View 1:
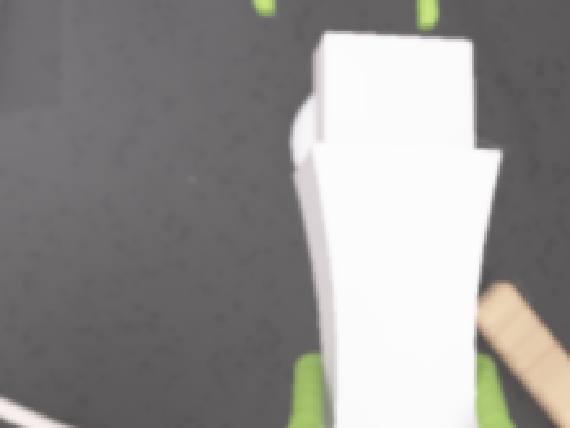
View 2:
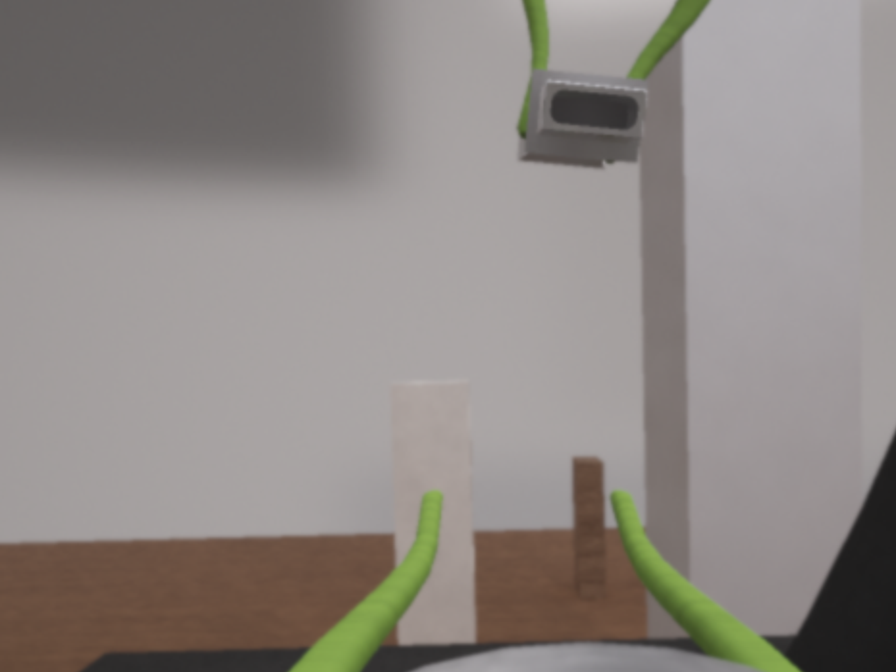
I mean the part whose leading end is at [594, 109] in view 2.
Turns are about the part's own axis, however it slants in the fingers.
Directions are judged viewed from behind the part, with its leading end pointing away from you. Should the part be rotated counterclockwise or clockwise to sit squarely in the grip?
counterclockwise
